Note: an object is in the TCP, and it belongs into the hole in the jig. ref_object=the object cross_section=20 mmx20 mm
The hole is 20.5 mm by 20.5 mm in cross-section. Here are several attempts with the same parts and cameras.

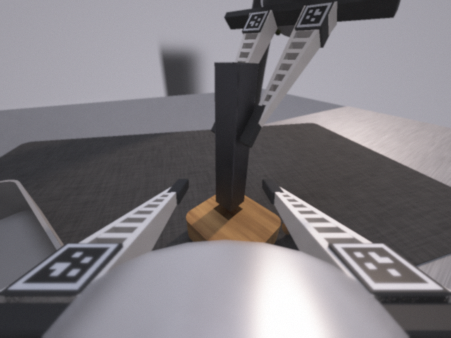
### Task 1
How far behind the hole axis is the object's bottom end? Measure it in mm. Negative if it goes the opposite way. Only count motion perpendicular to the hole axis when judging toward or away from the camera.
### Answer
2

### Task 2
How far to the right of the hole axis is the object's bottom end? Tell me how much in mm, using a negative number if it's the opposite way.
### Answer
1

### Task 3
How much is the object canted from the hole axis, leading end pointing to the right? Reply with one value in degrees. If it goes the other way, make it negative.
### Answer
0

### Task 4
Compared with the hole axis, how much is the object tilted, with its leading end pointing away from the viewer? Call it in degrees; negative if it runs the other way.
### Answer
0

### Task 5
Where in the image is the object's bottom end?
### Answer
(229, 201)

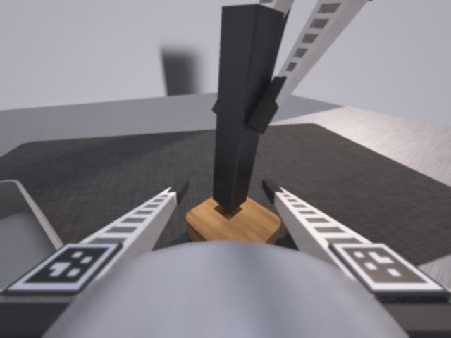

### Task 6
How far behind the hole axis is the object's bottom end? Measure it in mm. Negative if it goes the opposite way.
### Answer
-18

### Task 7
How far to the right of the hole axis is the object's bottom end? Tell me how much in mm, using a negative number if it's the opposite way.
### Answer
1

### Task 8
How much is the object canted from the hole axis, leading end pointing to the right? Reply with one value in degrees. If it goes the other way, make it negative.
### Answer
-3

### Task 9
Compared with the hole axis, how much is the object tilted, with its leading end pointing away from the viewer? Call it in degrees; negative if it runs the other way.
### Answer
2

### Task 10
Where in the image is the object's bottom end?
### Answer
(229, 199)

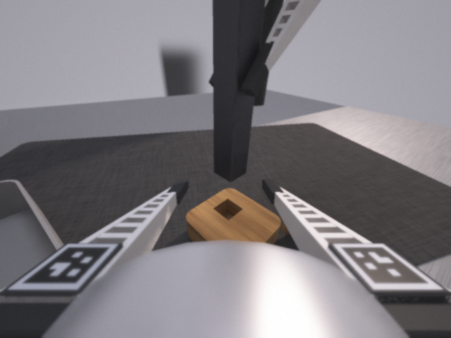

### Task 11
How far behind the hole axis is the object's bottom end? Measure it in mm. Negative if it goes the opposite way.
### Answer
0

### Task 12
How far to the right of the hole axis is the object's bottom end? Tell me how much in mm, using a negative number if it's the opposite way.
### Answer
0

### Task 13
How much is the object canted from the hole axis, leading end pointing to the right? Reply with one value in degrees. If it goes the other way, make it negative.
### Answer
0

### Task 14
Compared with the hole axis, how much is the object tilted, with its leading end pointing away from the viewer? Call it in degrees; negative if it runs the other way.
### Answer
0

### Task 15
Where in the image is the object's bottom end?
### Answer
(229, 172)

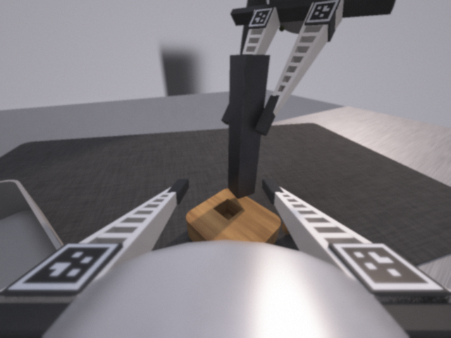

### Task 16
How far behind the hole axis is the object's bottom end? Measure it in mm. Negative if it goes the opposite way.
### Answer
14

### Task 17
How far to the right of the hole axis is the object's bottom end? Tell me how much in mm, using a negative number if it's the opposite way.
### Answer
11

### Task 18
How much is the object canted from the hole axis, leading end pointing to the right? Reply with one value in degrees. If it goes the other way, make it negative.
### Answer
2

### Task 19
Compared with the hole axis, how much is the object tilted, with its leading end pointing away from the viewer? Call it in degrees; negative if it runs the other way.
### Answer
-2

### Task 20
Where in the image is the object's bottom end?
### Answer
(241, 190)

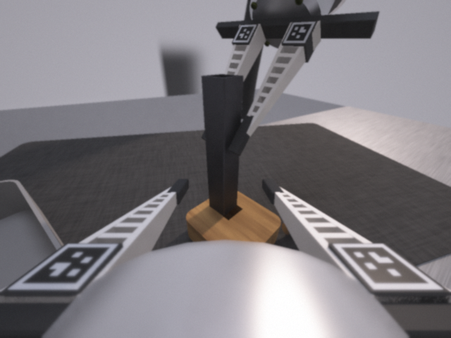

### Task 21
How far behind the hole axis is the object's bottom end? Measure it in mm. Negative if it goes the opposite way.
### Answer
4

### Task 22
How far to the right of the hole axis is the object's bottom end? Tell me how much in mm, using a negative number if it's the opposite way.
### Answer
-5

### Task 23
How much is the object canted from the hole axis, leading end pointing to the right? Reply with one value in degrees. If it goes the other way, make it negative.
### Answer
2

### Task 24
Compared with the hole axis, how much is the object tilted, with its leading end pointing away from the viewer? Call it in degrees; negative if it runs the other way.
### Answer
0

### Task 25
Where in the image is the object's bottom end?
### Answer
(223, 205)

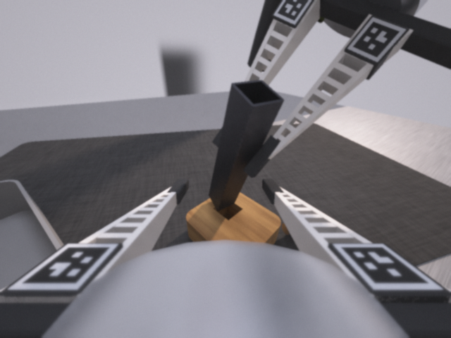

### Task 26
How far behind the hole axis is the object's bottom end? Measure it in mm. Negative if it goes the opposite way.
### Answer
8

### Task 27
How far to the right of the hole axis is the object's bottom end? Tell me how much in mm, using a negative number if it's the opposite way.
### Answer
-7

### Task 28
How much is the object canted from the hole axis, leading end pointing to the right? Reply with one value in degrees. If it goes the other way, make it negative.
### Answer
-9

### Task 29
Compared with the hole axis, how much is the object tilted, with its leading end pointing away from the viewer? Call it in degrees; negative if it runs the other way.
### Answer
20

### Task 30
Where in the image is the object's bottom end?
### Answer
(221, 198)

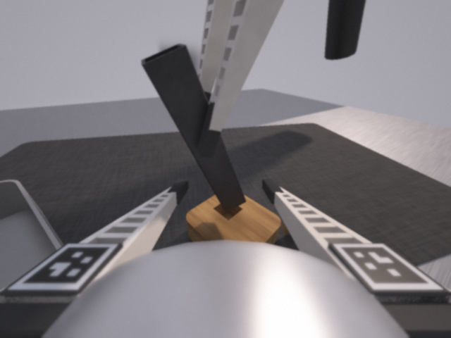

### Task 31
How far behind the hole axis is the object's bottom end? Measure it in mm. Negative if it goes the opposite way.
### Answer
-8

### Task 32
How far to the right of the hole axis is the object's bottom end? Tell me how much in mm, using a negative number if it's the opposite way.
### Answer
3

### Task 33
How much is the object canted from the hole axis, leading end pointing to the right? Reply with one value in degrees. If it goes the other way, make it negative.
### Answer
18

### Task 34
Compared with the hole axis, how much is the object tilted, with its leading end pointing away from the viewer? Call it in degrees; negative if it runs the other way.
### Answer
13

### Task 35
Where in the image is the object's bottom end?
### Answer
(231, 199)

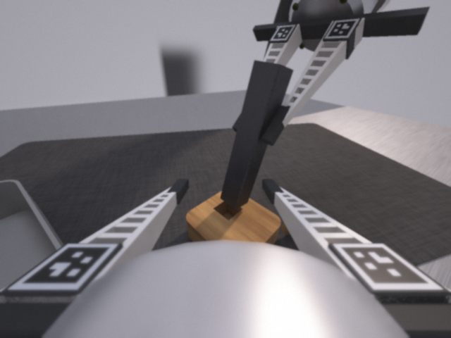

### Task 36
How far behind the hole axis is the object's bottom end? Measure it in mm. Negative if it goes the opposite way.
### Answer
3

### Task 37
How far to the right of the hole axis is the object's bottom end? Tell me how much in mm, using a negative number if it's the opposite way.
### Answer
5

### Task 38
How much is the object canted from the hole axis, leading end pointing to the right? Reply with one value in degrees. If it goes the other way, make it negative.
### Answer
-10

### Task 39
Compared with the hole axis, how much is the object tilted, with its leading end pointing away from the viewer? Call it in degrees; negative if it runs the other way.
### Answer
-5

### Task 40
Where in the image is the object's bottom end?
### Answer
(234, 200)
